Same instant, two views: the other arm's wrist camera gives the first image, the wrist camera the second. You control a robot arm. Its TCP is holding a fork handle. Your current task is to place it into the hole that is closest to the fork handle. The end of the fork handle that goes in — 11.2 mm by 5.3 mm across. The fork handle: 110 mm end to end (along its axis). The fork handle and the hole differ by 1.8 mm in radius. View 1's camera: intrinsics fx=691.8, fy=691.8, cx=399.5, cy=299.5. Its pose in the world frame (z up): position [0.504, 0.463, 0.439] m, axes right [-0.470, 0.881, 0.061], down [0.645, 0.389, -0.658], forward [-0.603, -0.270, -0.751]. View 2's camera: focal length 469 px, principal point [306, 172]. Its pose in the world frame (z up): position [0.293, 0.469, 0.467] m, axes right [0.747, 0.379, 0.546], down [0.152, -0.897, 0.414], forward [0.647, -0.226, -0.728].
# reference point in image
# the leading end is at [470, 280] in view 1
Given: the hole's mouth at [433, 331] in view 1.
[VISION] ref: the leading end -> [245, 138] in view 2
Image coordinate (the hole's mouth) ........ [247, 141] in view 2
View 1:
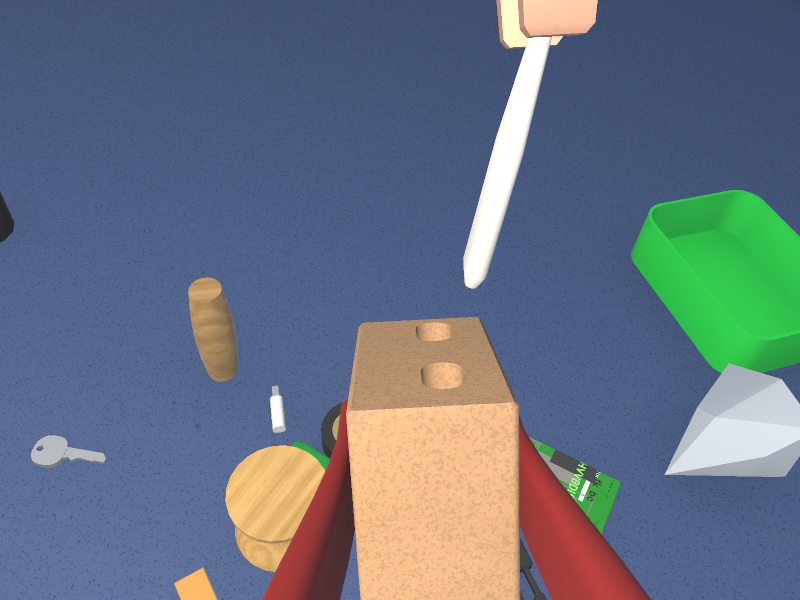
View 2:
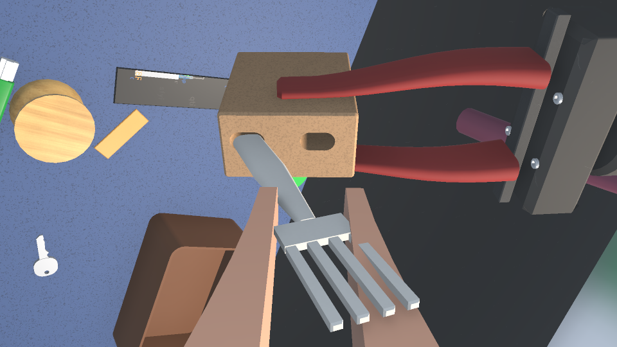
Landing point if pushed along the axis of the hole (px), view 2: [248, 121]
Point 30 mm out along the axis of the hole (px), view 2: [238, 184]
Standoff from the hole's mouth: 13.0 mm
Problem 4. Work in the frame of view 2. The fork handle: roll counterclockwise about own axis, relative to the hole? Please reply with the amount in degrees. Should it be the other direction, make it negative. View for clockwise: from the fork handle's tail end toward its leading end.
0
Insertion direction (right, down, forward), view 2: [0.01, -0.59, 0.81]
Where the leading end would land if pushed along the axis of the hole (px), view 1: [472, 331]
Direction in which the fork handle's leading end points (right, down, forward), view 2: [-0.34, -0.36, 0.87]
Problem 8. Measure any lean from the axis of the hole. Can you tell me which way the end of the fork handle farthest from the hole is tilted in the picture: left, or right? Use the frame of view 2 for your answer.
Right
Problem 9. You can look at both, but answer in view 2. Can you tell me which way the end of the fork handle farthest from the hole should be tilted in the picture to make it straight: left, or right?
Left
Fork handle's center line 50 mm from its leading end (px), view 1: [528, 79]
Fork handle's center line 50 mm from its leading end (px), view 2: [283, 189]
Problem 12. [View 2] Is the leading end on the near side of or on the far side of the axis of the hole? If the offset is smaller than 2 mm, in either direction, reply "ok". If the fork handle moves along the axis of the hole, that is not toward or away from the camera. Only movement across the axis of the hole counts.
Near side
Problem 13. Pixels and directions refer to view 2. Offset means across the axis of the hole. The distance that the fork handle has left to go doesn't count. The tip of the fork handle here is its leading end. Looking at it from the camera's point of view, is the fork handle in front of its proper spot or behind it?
front
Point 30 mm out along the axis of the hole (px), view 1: [429, 212]
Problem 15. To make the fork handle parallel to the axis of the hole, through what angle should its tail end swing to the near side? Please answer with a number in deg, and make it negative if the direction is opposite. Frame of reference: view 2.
-18
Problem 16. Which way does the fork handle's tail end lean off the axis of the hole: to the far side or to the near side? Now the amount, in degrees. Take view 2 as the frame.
Near side, 18 deg
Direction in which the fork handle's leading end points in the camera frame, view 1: [-0.18, 0.80, 0.57]
